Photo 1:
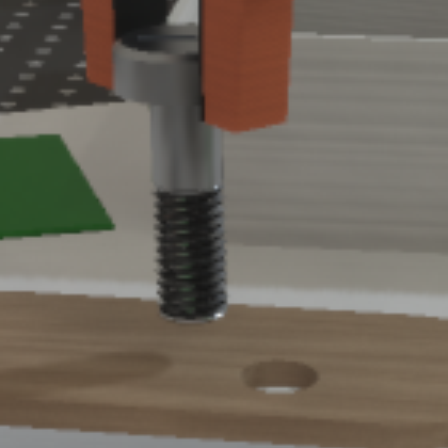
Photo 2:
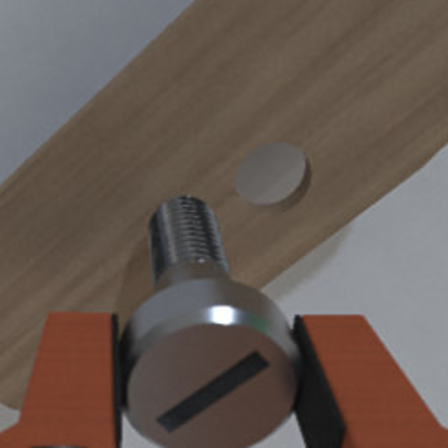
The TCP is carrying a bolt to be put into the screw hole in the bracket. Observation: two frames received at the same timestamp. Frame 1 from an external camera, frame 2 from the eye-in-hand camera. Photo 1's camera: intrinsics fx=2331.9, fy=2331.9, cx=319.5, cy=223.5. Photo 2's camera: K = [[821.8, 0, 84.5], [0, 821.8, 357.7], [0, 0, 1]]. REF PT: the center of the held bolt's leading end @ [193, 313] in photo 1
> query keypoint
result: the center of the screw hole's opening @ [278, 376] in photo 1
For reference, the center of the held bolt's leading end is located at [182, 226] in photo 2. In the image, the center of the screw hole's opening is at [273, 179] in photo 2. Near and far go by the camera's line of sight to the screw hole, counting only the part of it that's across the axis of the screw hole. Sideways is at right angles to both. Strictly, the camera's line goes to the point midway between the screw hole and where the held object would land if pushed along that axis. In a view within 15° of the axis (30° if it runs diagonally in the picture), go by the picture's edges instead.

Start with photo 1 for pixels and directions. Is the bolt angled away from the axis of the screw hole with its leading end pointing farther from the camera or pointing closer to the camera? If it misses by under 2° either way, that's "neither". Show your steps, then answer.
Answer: If it were straight, the bolt would be seen about 68° from end-on
It's seen about 69° from end-on
Its back end leans 69 - 68 = 1° farther from the camera, so its leading end points closer to the camera
=> neither
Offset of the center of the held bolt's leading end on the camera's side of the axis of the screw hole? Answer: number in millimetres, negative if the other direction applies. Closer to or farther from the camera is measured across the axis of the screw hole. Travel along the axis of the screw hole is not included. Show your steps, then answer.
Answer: Photo 1: leading end at [193, 313], screw hole at [278, 376]
Photo 2: leading end at [182, 226], screw hole at [273, 179]
Let g be the gap along the axis, d the offset away from photo 1's camera, and s the offset to the right in photo 1
s ≈ -14.1 mm
In photo 1 it looks 10.4 mm out along the axis: 0.92 g + 0.39 d + 0.01 s = 10.4
In photo 2 it looks -0.7 mm out along the axis: 0.42 g - 0.85 d - 0.31 s = -0.7
Solving: g = 7.4 mm, d = 9.6 mm
=> -9.6
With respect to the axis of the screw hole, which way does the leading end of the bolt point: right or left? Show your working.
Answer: Leading end at [193, 313]
30 mm back along its center line: [186, 140]
If it were straight, that would be at [192, 141]
The difference has a component of 5.4 px left
At about 6.17 px/mm, that's 5.4 / 6.17 = 0.9 mm
Its back end leans asin(0.9 / 30) = 2° that way, so its leading end points right
=> Right
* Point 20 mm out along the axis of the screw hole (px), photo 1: [279, 261]
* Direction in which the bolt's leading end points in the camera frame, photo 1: [0.02, 0.95, 0.32]
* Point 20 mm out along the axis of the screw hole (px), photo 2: [299, 228]
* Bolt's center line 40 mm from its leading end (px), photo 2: [205, 360]
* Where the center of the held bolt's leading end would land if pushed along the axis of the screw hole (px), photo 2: [177, 209]
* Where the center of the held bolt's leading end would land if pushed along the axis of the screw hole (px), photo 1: [193, 353]
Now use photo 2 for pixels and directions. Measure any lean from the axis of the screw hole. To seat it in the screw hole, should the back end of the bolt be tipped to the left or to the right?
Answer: right
